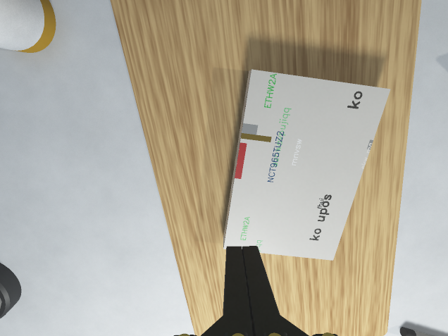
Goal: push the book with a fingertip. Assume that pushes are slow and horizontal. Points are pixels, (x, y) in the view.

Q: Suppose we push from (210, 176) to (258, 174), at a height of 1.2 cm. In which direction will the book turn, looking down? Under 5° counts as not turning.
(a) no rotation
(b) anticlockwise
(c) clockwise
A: a
